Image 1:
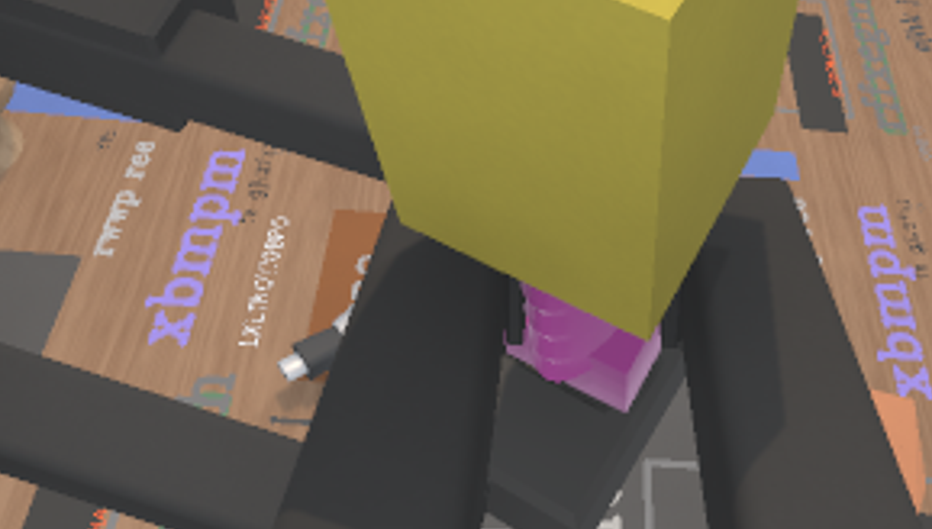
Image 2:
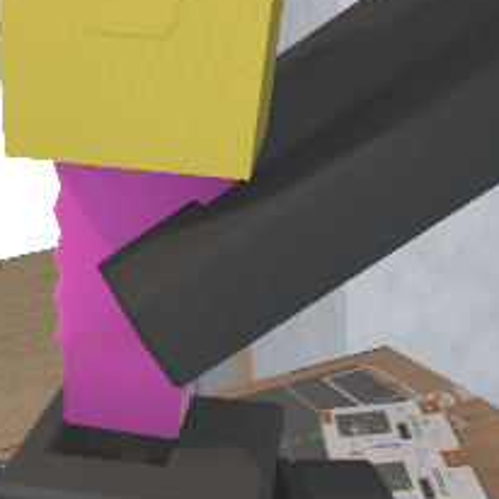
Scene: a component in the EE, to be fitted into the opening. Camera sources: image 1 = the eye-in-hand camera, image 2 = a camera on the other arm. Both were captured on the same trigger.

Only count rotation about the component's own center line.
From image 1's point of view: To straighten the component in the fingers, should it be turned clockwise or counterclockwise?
counterclockwise
